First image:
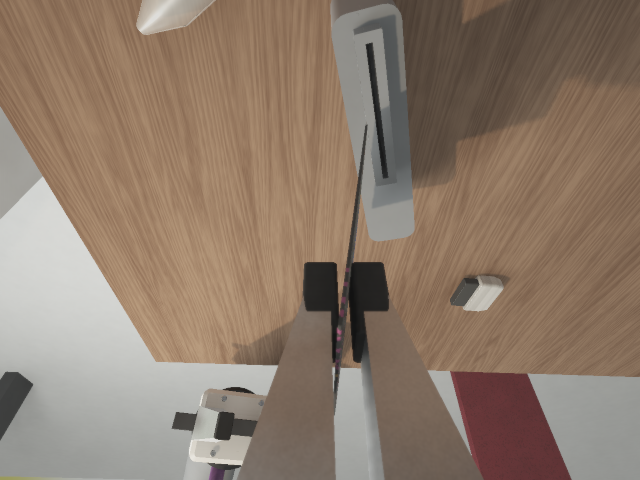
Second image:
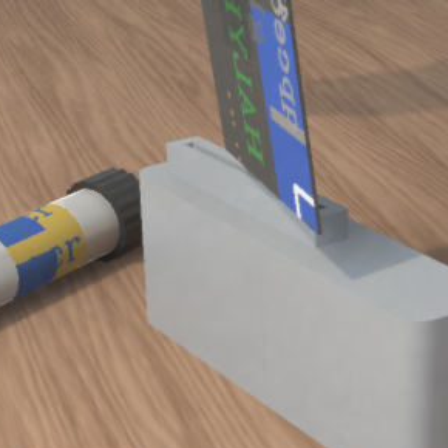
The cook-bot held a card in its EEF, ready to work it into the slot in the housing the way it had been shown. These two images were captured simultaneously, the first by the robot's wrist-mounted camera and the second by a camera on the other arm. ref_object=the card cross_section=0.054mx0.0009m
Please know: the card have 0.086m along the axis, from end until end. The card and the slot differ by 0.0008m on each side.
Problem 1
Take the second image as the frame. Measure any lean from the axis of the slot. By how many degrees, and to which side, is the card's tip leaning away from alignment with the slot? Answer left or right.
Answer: 7 degrees, right

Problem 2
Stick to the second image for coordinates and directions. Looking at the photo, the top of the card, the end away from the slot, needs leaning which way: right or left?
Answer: right

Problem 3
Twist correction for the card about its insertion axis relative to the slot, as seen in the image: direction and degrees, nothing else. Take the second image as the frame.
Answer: counterclockwise 13°

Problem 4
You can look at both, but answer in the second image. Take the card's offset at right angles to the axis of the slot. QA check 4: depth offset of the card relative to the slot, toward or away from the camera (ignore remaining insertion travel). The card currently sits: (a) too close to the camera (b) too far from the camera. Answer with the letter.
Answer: a

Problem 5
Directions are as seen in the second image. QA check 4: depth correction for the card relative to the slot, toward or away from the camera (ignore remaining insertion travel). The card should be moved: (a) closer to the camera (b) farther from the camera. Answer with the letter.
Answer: b

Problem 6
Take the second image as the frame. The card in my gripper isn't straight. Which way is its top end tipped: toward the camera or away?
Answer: Toward the camera.

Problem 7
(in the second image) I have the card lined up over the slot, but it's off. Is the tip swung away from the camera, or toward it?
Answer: Away from the camera.

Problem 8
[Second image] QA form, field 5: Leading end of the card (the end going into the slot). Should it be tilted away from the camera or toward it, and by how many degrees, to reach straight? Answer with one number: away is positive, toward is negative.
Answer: -4°

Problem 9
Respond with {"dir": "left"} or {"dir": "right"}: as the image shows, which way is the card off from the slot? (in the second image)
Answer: {"dir": "right"}

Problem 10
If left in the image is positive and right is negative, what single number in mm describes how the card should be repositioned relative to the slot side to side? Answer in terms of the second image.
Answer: +4.2 mm
